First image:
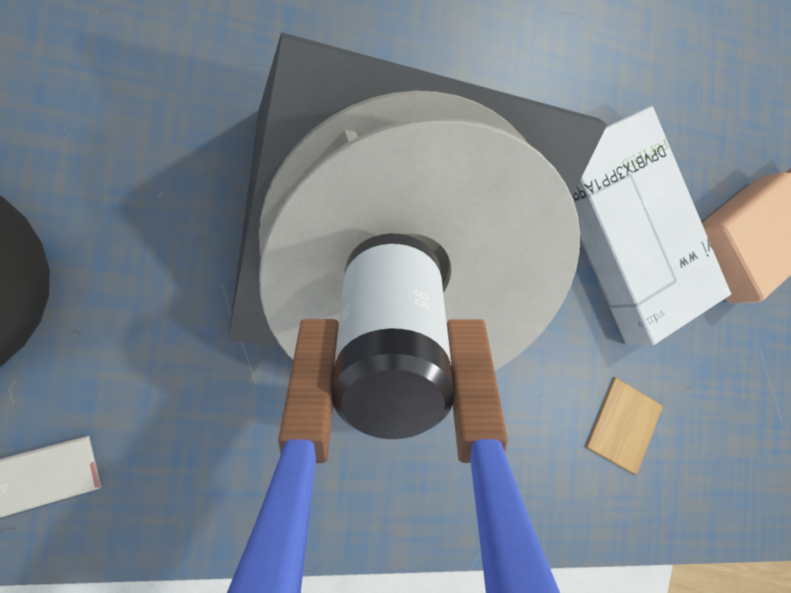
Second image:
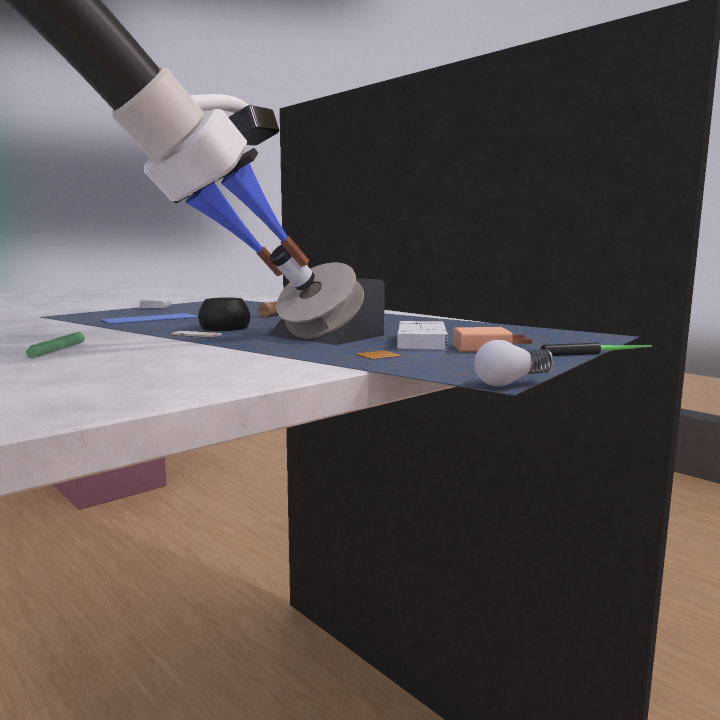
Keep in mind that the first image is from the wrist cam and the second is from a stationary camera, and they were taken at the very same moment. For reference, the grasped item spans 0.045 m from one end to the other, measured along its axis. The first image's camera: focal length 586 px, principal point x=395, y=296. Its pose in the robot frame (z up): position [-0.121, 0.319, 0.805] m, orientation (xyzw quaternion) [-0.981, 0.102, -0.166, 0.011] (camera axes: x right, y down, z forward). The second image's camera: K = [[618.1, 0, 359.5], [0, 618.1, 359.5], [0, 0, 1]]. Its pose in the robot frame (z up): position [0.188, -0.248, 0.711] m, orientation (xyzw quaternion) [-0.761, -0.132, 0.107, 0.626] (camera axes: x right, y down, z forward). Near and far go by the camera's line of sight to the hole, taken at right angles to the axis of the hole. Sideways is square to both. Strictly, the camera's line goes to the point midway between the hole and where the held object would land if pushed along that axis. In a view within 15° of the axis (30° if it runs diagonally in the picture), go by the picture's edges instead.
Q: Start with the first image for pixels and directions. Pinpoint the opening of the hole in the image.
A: x=403, y=277
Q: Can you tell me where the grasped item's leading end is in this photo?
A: x=392, y=269
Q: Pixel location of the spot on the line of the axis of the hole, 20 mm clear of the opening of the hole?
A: x=420, y=323
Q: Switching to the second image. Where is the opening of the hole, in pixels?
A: x=310, y=289
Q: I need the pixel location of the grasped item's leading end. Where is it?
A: x=306, y=282
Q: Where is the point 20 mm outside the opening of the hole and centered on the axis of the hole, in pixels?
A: x=301, y=274
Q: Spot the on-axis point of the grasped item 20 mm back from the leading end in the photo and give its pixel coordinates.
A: x=294, y=269
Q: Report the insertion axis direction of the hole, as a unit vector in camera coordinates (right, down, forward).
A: [0.38, 0.68, 0.63]
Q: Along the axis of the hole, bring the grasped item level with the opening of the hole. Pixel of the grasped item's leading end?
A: x=308, y=286
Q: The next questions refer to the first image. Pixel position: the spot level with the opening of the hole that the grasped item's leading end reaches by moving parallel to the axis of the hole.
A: x=389, y=259
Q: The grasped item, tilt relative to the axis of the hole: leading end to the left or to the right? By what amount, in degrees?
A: 11 degrees right
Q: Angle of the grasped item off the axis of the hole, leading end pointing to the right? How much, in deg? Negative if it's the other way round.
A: +11
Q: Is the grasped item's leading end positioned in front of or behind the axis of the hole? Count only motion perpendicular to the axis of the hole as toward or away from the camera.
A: In front
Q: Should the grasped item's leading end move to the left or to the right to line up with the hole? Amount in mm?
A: 1.9 mm right
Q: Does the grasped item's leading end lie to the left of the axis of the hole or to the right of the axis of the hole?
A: Left
